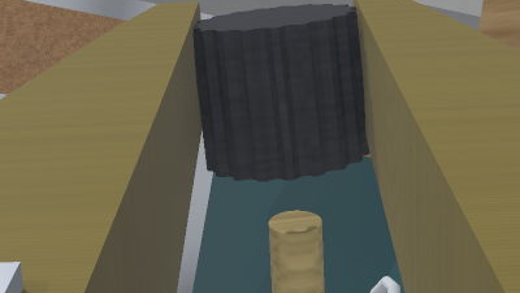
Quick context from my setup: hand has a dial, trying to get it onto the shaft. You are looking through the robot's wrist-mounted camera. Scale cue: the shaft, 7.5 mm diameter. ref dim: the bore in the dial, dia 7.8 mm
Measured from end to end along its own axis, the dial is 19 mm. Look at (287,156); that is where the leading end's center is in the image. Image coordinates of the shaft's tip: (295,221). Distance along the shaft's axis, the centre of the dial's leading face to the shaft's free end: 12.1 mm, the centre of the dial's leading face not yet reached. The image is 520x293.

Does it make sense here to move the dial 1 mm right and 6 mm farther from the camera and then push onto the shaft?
No. Swing the dial's tail end 3° right and 6° closer to the camera, pivoting on its leading end. Then make that move, and slide it straight on.
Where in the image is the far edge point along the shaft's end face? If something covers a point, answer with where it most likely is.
(294,210)
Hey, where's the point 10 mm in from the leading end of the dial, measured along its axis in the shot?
(280,82)
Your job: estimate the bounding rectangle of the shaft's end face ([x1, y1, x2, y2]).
[268, 210, 321, 233]
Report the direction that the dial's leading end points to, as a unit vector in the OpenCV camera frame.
[0.11, 0.98, 0.14]
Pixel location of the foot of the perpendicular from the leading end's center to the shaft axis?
(291,140)
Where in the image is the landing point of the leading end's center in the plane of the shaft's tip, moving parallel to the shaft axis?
(291,240)
